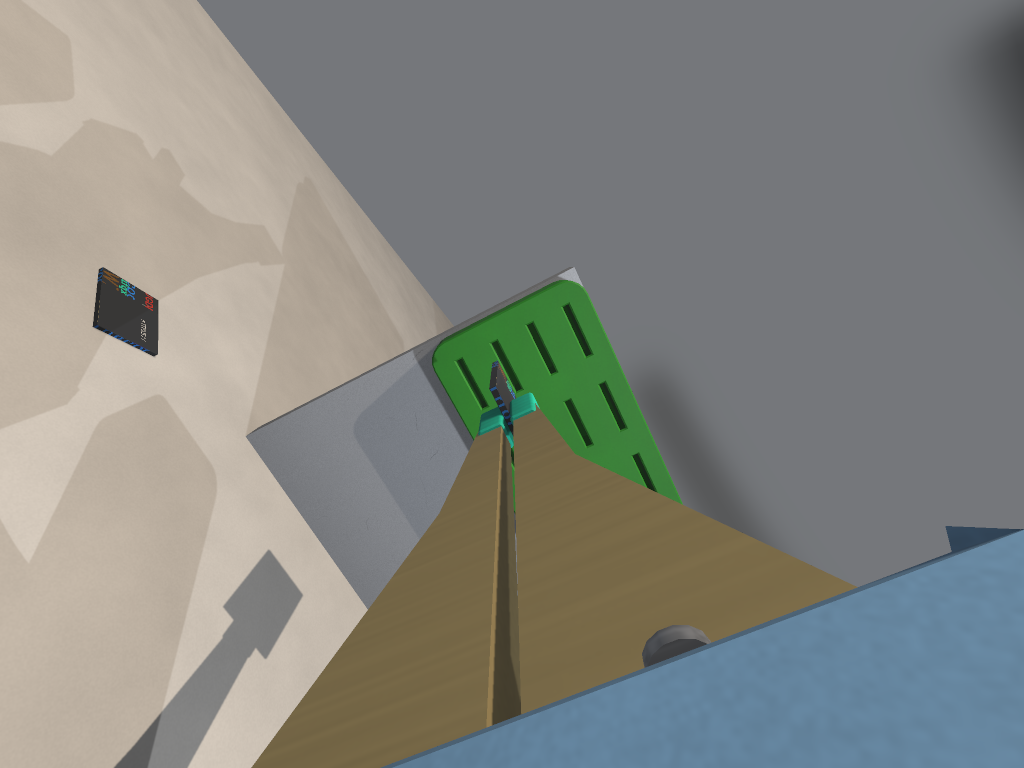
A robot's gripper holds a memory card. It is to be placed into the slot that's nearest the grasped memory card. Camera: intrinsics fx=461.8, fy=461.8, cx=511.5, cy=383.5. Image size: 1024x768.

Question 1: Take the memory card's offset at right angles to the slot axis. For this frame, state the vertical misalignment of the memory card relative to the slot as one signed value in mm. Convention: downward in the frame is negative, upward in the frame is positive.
+1.4 mm
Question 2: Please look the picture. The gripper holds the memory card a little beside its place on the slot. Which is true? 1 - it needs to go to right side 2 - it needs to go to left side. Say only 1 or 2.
1
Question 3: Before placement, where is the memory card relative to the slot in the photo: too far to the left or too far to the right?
It's too far to the left.
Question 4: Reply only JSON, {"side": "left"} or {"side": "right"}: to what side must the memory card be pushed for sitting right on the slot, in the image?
{"side": "right"}
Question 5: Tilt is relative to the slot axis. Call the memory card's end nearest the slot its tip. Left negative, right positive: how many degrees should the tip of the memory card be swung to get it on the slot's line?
-2.1°
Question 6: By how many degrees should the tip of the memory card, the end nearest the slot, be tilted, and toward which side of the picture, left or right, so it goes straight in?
2.1° to the left
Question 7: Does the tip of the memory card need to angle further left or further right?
Further left
